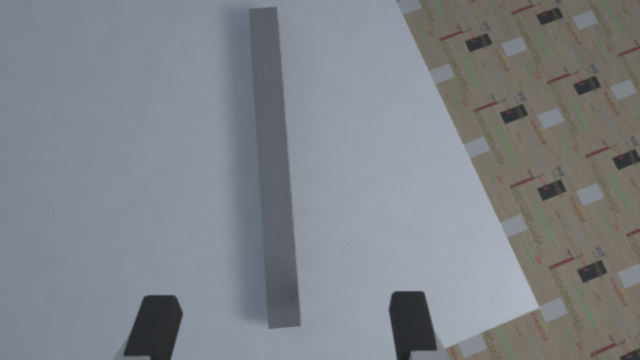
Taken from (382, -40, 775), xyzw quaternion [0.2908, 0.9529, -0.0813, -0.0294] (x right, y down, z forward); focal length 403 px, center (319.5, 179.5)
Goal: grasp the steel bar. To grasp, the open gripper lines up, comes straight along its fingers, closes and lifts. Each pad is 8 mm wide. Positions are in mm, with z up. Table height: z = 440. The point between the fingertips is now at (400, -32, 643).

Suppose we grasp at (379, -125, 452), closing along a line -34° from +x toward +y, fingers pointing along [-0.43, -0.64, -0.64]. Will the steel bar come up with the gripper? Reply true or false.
true
